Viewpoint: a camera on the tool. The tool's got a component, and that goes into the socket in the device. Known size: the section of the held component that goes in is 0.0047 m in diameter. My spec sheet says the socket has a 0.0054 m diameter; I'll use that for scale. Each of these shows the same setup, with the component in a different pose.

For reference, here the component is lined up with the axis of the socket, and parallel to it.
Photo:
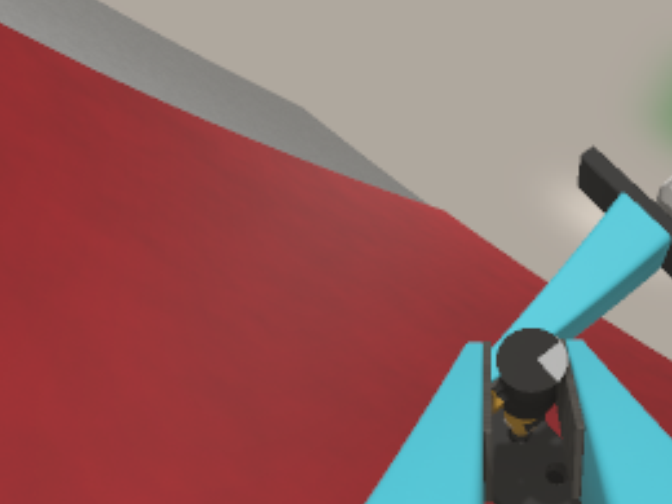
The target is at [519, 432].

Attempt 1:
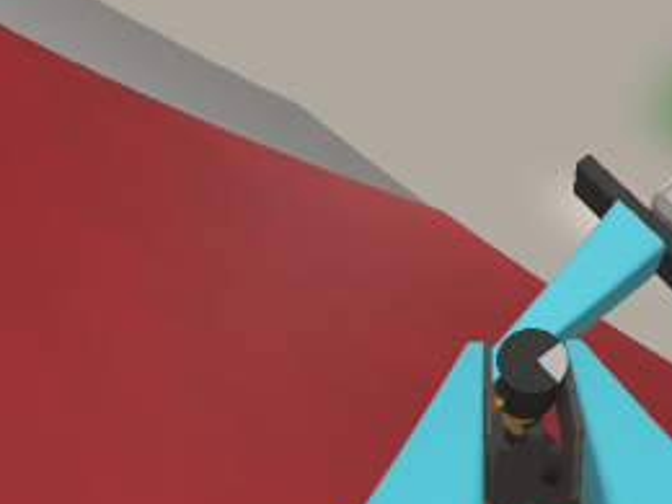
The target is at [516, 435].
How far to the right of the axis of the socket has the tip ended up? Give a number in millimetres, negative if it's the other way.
0.3
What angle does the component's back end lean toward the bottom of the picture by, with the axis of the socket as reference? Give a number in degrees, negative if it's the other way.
0.3
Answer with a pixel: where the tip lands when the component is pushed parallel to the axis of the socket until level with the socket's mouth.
[517, 435]

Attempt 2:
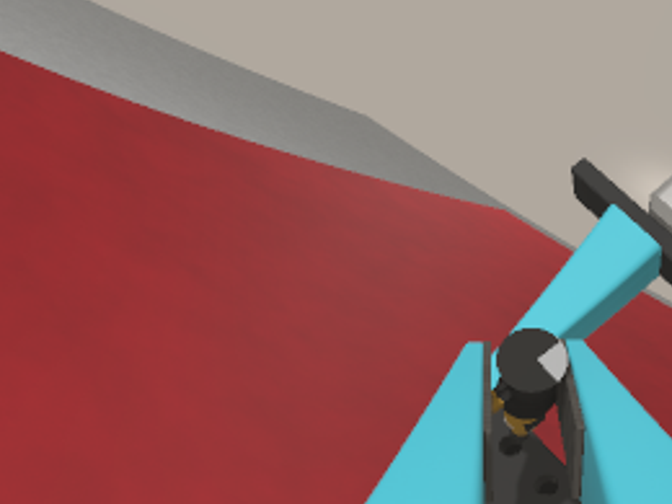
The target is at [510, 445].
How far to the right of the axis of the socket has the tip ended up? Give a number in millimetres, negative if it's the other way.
3.0
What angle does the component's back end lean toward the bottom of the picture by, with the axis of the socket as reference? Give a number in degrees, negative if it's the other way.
-0.4
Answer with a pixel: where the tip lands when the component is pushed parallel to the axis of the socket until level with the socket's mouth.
[522, 437]

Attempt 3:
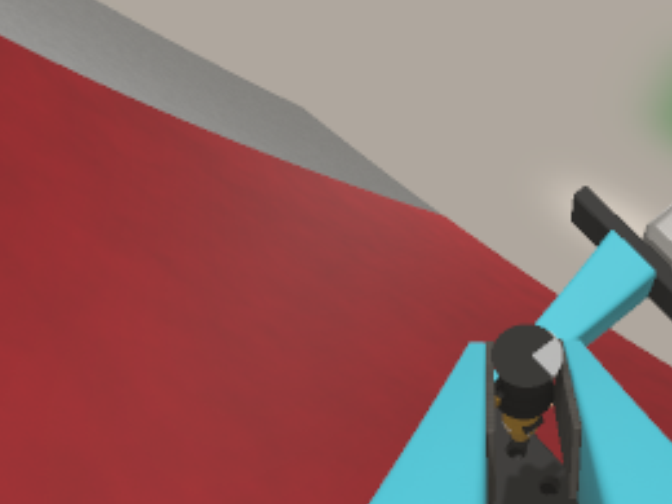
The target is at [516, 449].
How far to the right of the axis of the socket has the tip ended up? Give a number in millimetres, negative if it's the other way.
0.1
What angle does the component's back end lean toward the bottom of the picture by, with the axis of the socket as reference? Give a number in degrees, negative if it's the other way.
-2.6
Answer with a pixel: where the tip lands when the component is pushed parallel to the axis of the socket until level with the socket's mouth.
[517, 455]

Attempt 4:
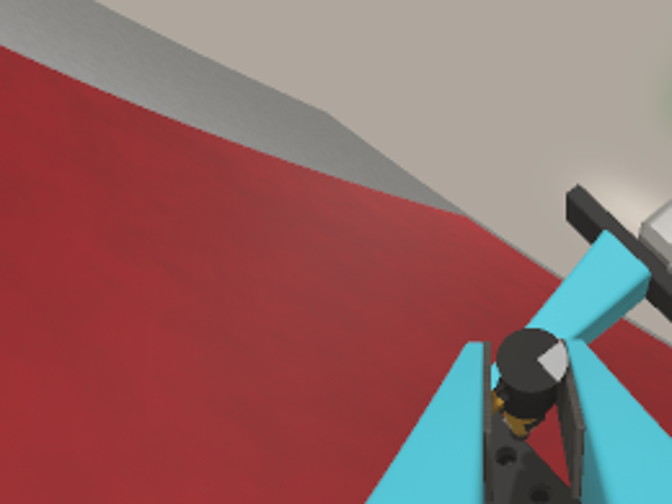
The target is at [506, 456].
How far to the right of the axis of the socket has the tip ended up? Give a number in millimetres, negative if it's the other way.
3.9
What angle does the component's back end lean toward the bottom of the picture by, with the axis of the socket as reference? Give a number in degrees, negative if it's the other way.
-0.2
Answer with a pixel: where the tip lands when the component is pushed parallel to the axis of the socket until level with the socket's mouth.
[520, 446]

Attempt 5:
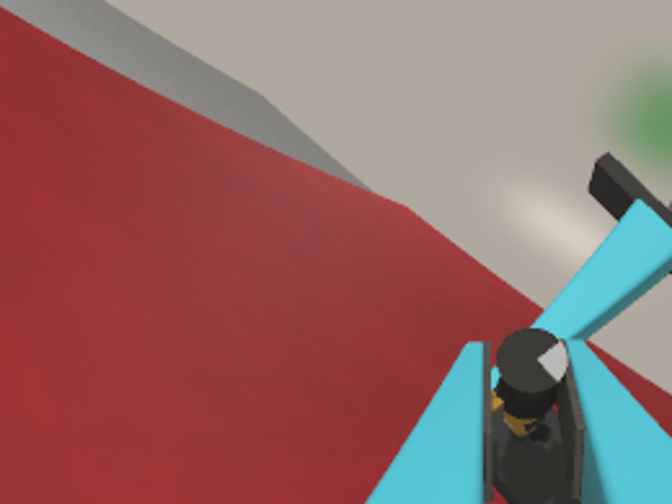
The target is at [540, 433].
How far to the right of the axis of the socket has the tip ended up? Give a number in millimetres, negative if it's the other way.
-5.0
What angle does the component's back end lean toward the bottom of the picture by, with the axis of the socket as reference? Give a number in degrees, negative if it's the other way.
-0.1
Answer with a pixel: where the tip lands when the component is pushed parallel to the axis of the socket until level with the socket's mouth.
[519, 433]

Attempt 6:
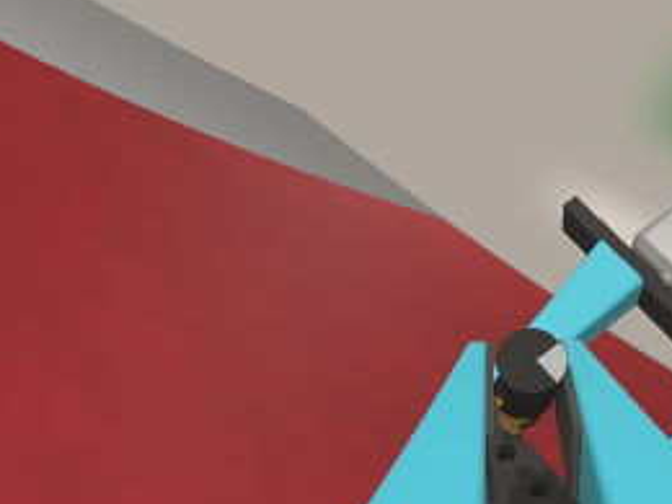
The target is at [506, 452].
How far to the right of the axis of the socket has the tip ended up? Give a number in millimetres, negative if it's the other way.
1.2
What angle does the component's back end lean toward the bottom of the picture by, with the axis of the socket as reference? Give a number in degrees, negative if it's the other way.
0.3
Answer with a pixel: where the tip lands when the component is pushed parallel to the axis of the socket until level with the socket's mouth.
[510, 452]
